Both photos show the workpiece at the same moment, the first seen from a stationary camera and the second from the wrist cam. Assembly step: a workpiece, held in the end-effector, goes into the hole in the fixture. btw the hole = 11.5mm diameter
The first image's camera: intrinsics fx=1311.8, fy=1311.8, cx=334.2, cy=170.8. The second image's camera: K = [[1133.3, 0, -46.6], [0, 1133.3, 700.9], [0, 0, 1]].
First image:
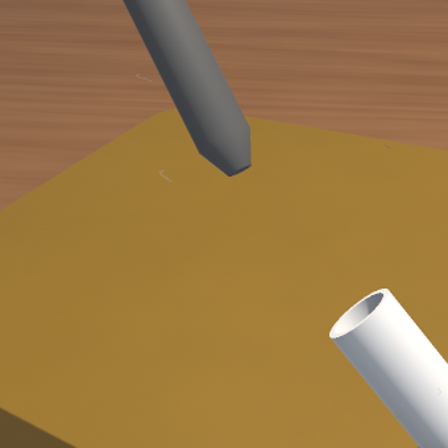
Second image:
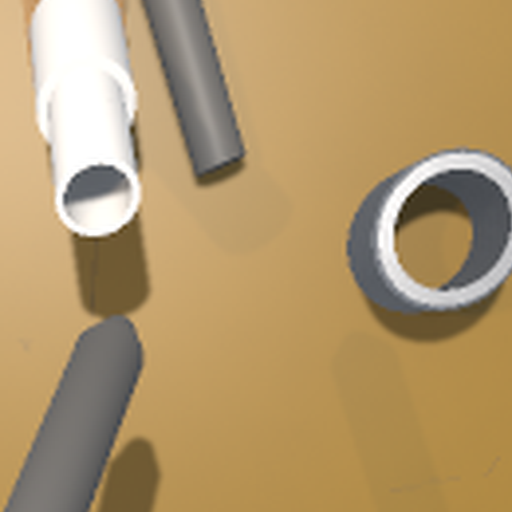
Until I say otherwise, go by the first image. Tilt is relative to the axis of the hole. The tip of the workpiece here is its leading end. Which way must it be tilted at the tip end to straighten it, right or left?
right
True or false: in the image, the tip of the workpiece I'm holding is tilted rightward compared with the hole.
False
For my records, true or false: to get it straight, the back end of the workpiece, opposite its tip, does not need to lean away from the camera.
True
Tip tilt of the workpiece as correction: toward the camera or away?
As correction, the tip should be tilted 15° away from the camera.
